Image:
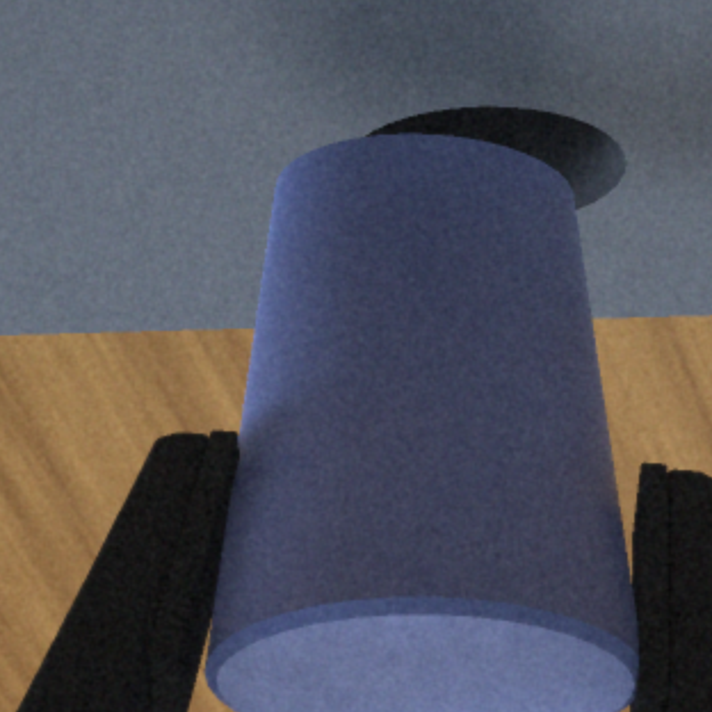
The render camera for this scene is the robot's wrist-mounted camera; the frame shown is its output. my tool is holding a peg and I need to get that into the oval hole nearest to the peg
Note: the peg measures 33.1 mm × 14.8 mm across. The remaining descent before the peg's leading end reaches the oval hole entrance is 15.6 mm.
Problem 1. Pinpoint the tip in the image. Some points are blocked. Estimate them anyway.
(426, 191)
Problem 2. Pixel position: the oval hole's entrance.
(484, 166)
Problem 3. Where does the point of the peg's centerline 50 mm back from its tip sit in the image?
(427, 427)
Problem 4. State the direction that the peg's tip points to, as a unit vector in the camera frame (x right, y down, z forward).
[-0.10, -0.50, 0.86]
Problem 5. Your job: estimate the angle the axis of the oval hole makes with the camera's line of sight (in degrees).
24 degrees
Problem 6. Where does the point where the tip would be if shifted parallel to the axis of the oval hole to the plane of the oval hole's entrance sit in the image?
(436, 136)
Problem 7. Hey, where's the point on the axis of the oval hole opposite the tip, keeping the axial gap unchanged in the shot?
(477, 223)
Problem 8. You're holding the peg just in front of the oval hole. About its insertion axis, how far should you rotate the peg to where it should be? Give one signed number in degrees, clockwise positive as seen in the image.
-7°
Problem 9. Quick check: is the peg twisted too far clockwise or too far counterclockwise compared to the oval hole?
clockwise
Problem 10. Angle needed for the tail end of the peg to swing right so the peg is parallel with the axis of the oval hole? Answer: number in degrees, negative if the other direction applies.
-4
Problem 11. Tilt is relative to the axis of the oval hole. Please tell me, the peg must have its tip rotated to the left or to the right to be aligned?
To the right.
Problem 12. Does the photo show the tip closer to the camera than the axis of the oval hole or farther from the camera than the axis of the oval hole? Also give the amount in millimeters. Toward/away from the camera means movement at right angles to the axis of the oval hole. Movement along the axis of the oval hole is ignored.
closer, 2.9 mm
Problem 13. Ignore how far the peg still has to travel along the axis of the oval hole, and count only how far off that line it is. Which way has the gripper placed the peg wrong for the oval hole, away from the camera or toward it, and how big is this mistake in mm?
Toward the camera, 2.9 mm.
